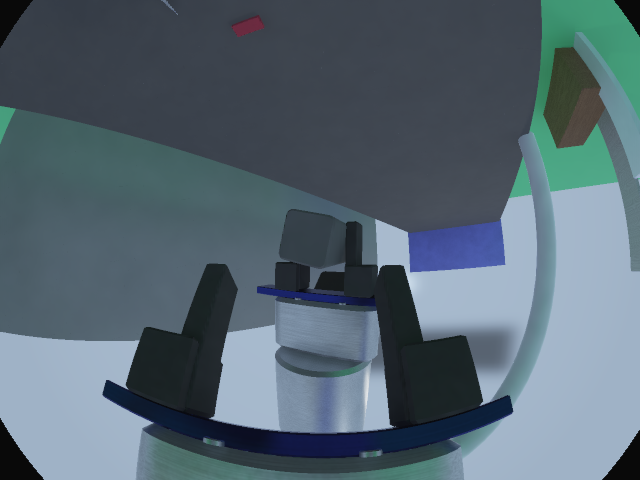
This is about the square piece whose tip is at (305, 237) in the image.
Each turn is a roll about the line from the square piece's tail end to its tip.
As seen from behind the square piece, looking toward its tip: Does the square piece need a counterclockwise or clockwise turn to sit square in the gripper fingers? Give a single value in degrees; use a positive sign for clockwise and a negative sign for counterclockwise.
12
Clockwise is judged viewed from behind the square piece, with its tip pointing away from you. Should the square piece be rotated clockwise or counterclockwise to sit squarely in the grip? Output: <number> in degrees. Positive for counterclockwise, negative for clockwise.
-12
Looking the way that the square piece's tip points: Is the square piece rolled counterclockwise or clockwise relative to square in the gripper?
Counterclockwise
